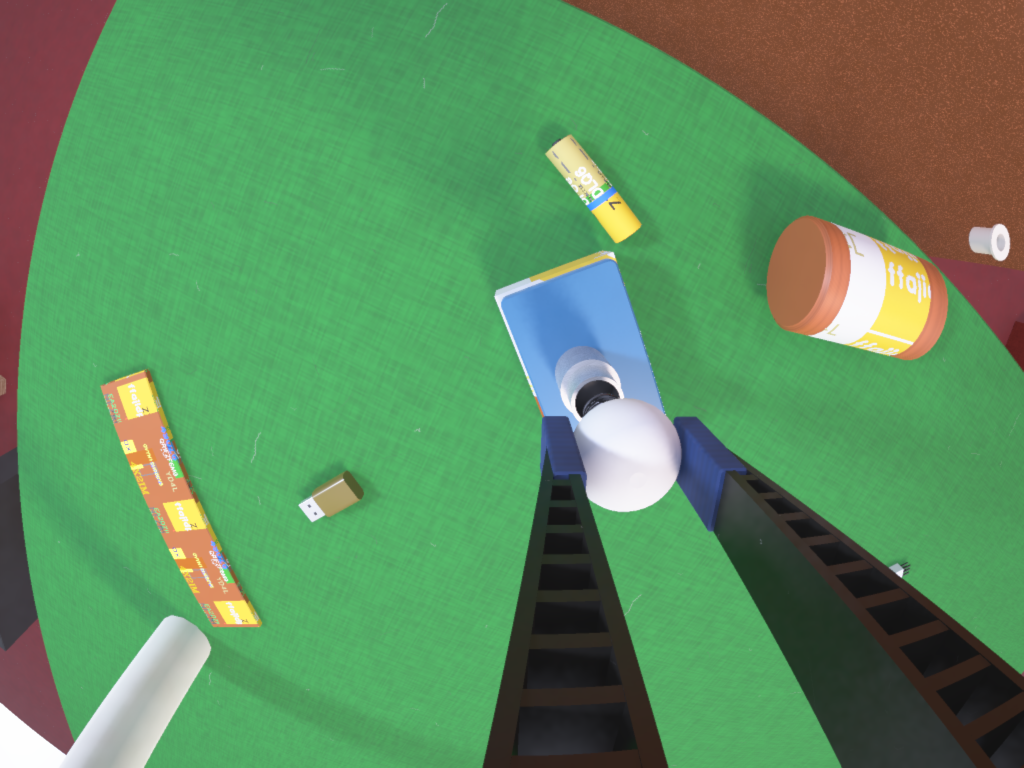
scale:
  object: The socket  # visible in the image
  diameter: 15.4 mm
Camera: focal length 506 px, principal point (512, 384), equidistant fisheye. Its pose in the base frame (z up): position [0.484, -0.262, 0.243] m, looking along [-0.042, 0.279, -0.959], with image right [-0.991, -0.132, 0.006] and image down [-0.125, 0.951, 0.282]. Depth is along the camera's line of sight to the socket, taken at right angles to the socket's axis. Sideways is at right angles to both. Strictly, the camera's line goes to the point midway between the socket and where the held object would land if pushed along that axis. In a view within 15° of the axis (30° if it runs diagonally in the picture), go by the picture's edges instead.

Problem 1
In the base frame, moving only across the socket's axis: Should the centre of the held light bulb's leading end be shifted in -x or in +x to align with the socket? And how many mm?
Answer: 0 mm
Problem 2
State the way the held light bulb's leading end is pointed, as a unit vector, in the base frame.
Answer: [0.00, 0.00, -1.00]
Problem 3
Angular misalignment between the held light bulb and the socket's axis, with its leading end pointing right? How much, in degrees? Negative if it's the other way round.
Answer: 0
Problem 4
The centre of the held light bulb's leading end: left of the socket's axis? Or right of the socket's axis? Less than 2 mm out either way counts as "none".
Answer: none
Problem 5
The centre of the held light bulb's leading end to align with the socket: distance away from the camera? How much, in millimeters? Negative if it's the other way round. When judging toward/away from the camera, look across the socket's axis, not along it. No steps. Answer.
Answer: 0
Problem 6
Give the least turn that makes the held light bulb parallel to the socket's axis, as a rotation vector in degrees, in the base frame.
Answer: [0, 0, 0]
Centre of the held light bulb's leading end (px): (603, 413)
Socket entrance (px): (597, 402)
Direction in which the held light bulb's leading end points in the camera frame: [-0.01, -0.28, 0.96]
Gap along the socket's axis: 11 mm
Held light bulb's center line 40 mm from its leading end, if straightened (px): (632, 470)
